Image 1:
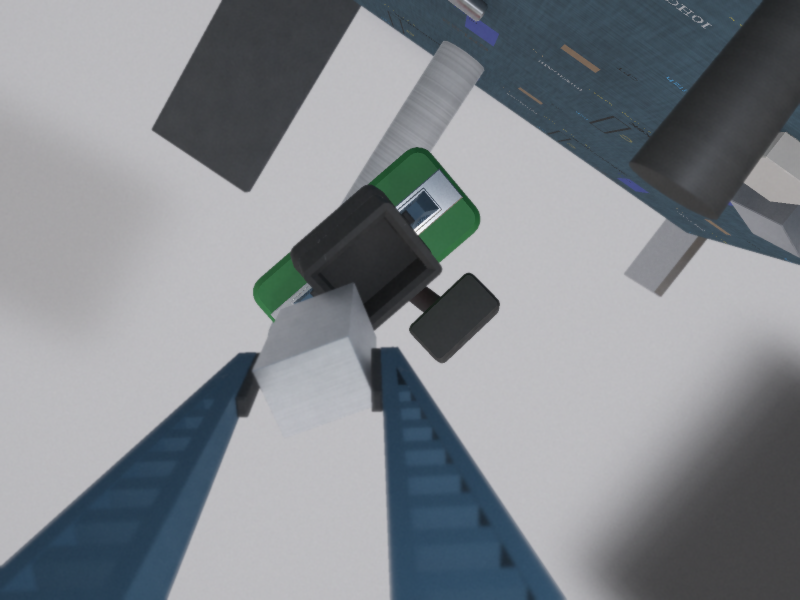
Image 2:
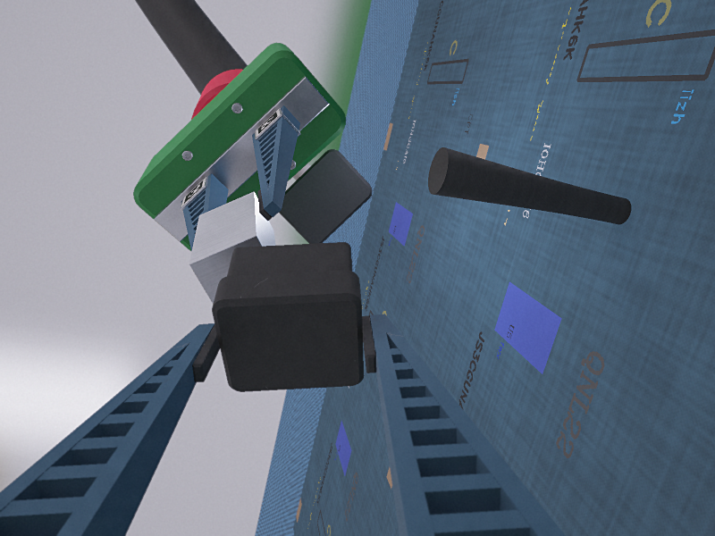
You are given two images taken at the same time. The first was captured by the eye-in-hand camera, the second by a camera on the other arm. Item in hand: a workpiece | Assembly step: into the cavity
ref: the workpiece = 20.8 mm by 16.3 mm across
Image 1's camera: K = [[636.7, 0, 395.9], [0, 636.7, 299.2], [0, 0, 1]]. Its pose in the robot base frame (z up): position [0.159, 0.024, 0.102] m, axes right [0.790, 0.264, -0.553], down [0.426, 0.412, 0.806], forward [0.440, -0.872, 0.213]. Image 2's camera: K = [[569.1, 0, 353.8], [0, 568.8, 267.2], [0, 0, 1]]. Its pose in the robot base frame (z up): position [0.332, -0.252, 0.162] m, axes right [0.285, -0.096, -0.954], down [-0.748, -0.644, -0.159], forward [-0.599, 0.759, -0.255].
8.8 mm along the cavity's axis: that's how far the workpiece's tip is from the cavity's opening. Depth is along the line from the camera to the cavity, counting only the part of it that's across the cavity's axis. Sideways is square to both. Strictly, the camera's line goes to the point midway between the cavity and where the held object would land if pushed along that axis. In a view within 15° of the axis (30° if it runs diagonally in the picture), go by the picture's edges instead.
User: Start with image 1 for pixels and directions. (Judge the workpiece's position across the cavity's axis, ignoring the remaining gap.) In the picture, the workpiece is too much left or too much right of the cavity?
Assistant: Too much left

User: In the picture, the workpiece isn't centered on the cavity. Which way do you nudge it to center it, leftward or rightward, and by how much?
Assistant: Rightward, 17.6 mm
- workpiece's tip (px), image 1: (328, 323)
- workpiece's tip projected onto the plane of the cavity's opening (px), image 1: (324, 312)
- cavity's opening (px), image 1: (374, 272)
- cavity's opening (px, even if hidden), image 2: (295, 285)

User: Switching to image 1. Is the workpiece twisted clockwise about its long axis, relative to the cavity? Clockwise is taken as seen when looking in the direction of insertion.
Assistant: yes
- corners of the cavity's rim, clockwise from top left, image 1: (318, 276), (386, 217), (429, 269), (363, 325)

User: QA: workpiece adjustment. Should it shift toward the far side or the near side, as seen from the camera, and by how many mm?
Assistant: Near side, 2.8 mm

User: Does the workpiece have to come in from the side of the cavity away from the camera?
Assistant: Yes

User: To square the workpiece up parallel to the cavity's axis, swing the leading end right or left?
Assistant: left
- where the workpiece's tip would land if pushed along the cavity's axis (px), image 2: (231, 291)
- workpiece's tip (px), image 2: (235, 273)
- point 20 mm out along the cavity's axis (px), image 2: (298, 247)

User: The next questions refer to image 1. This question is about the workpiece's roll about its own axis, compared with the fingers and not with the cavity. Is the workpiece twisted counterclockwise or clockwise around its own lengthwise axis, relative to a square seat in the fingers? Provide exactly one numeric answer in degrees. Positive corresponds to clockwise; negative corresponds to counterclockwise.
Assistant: -19
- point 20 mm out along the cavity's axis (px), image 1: (391, 294)

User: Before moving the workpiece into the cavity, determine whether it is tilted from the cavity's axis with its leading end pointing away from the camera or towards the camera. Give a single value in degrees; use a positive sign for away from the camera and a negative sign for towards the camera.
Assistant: 7

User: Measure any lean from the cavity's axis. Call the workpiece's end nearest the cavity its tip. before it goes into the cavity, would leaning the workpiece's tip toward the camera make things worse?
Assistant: no
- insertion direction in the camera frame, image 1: [-0.24, -0.31, 0.92]
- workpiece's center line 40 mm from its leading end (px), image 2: (237, 224)
